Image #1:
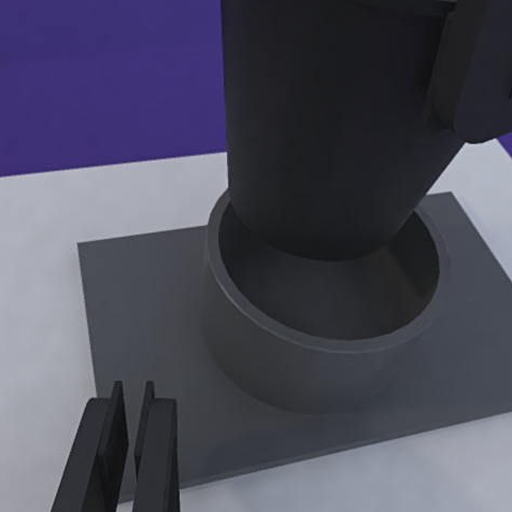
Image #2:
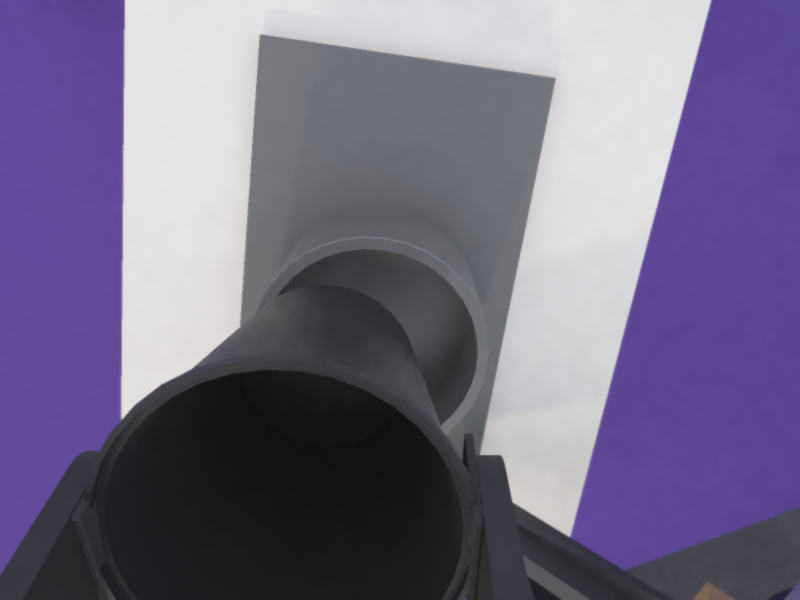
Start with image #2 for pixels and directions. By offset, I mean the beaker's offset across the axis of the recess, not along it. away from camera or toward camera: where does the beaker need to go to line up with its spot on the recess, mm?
toward camera, 2.6 mm

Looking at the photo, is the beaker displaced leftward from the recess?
Yes

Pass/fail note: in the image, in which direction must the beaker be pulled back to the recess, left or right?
Right
